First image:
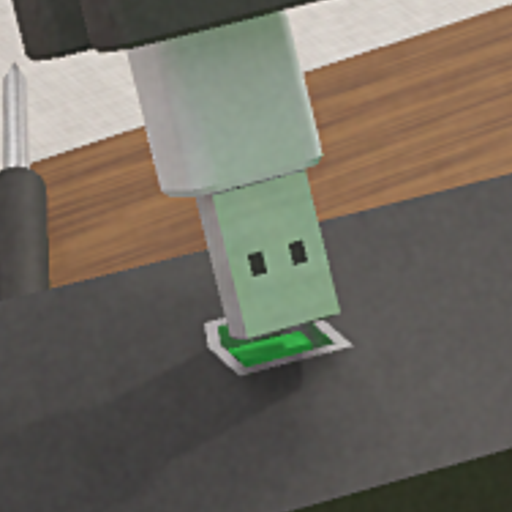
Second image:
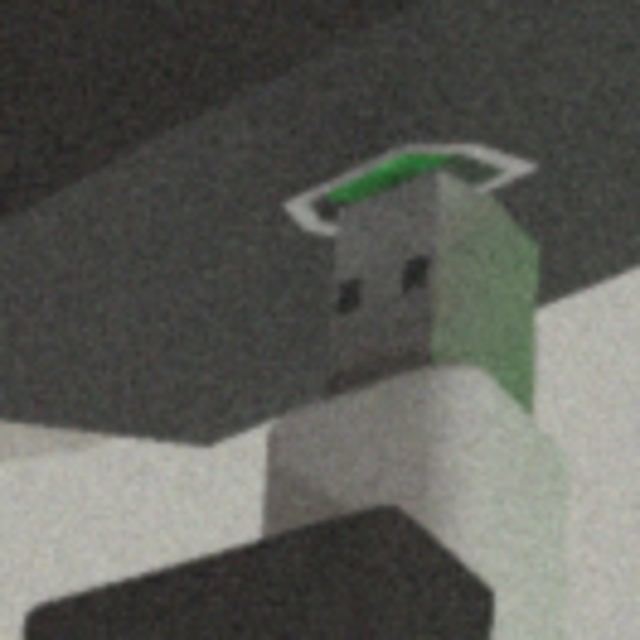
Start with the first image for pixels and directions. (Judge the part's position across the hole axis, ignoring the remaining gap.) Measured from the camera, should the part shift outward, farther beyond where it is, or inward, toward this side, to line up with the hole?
Outward
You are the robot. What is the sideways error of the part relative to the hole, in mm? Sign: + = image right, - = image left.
+0.8 mm
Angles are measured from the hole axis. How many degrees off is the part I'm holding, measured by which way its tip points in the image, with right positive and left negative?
12°
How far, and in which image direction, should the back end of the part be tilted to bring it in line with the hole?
12° to the right
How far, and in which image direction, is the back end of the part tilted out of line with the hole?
12° to the left
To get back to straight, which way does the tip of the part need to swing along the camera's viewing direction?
Away from the camera
